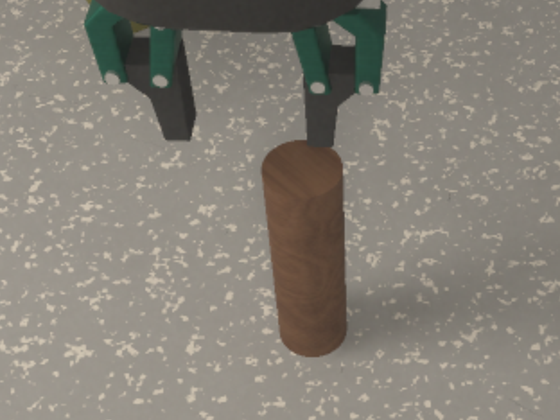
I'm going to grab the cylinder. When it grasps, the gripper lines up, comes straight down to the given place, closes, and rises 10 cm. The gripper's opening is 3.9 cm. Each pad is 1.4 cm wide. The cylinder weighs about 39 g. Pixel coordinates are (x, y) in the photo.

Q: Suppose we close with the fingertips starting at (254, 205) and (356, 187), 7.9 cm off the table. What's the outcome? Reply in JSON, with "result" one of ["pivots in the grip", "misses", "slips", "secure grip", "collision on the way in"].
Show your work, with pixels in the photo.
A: Way in: clear.
The fingers overlap it by 2.0 cm from their tips.
Width at the pads: 2.9 cm
Once gripped, the pads press on it head-on.
Weight: about 39 g
Center of mass: (308, 256), 0.5 cm horizontally from the middle of where it's gripped
The pads can hold that.
Answer: {"result": "secure grip"}
